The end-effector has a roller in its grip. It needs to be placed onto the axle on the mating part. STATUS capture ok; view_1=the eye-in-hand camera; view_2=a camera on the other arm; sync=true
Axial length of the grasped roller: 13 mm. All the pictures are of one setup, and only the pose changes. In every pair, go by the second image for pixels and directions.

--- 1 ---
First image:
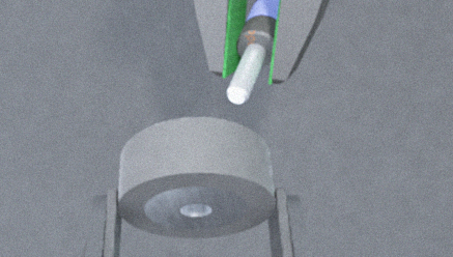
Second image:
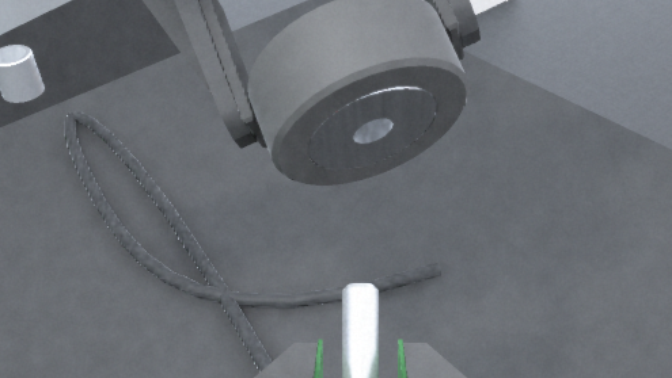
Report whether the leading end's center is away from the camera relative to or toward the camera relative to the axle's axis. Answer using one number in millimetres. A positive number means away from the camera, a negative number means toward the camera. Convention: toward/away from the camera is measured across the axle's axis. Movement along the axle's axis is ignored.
-3.6

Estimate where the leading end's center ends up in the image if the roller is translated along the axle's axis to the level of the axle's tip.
[373, 281]

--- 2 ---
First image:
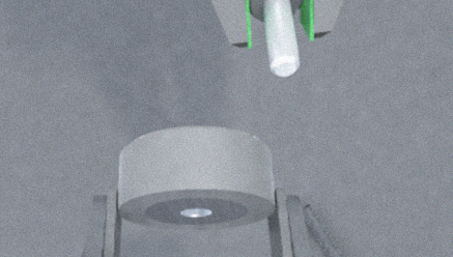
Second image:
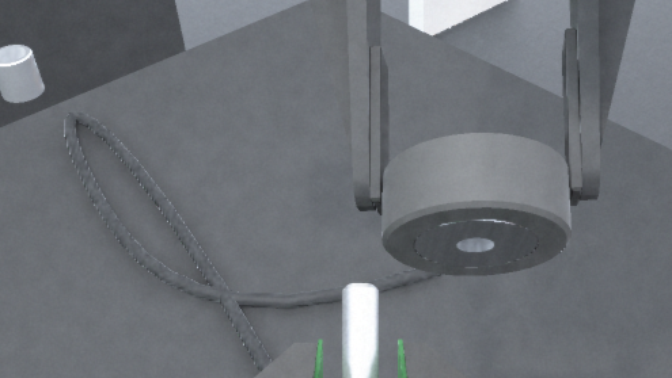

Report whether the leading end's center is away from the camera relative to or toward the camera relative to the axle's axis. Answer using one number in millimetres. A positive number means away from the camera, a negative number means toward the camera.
15.0

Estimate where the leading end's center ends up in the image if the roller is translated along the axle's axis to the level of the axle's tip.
[476, 299]
